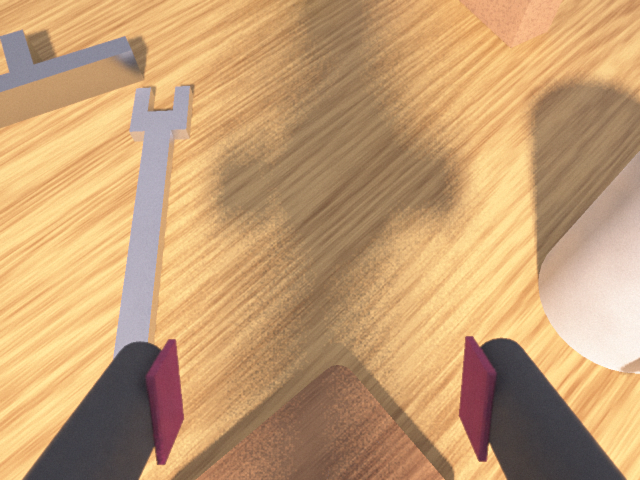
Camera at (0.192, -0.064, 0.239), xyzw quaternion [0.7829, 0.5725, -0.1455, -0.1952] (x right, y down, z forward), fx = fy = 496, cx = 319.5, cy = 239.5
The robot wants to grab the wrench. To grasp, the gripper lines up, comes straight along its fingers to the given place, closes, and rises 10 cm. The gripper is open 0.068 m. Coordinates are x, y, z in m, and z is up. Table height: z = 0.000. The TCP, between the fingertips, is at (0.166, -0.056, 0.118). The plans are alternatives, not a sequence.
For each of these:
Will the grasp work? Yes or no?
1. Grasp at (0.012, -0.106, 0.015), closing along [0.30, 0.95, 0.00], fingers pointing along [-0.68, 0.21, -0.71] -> Yes
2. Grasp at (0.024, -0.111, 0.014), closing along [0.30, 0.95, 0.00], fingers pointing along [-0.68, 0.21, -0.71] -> Yes
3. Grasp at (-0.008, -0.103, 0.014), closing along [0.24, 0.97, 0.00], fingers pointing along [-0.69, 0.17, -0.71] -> Yes
